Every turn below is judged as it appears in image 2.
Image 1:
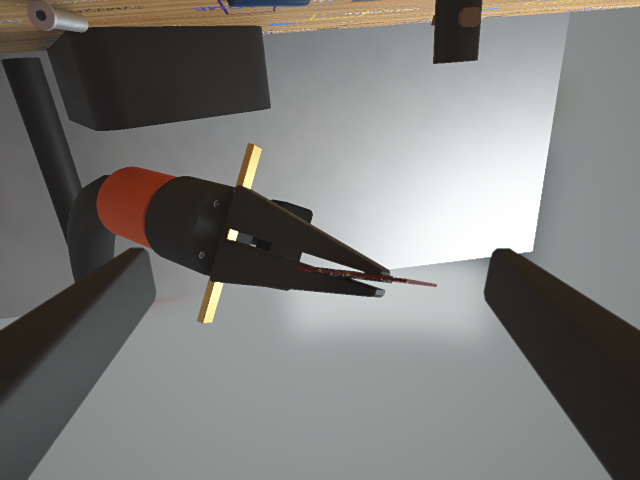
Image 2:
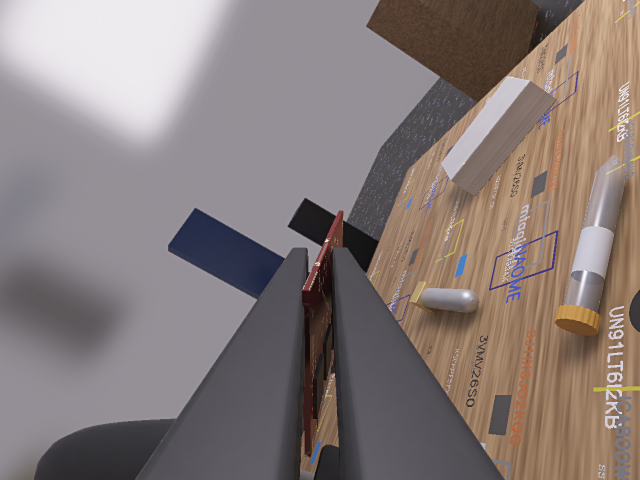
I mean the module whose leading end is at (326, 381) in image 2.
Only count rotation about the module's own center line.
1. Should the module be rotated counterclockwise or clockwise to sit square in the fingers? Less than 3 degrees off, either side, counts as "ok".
Counterclockwise
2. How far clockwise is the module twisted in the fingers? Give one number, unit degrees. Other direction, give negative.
+10
